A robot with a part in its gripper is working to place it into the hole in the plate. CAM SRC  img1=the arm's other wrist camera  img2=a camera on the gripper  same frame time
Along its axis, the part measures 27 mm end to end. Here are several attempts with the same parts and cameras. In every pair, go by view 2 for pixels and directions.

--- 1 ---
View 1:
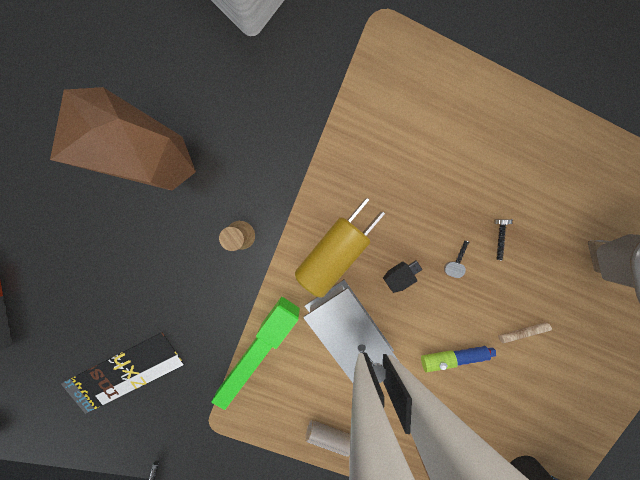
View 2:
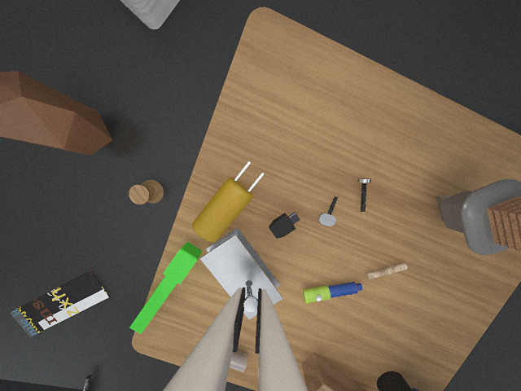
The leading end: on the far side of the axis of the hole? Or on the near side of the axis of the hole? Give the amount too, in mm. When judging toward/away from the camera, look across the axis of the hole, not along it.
far side, 2.0 mm
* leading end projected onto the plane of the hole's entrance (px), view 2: [249, 286]

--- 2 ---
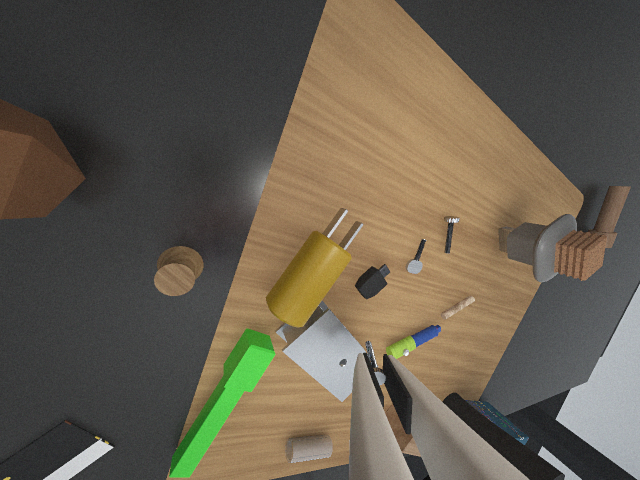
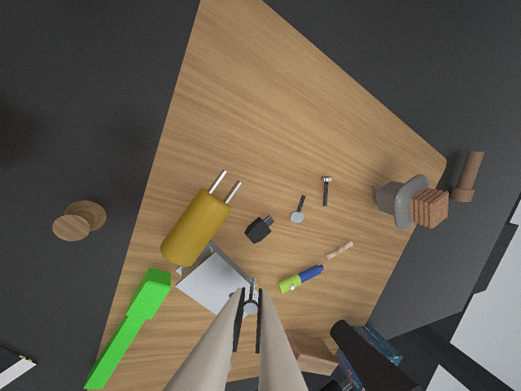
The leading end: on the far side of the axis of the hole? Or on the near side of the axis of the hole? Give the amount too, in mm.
near side, 4.6 mm
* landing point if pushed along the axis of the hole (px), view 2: [252, 278]

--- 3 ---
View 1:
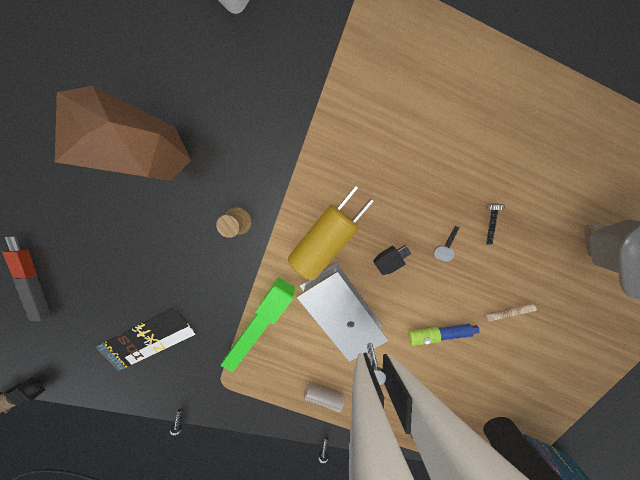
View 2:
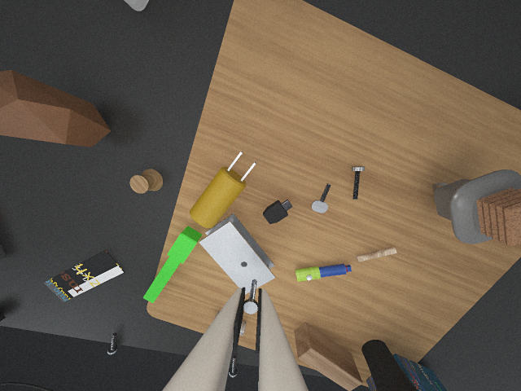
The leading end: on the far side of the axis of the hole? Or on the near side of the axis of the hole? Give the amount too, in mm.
far side, 0.3 mm
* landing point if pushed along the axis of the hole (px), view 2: [255, 266]

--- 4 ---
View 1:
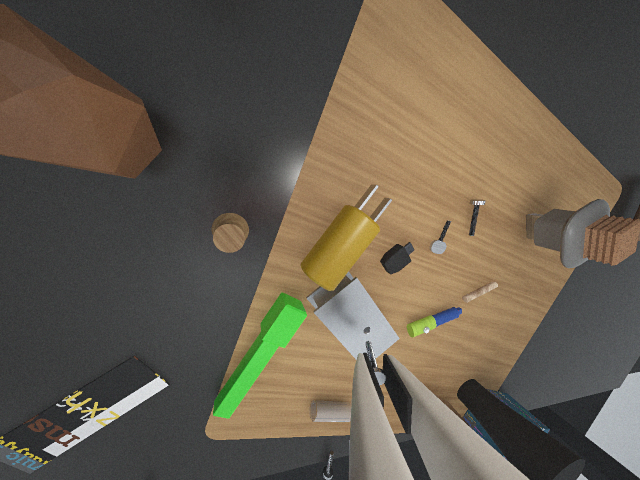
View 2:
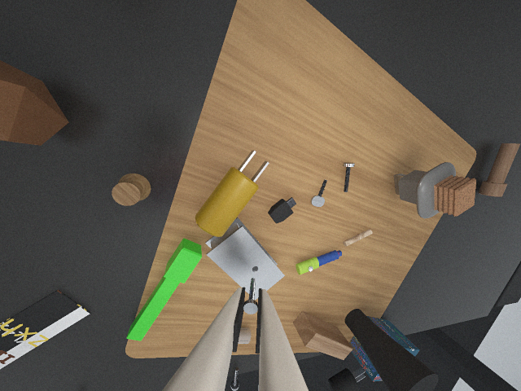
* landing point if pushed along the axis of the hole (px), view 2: [250, 271]
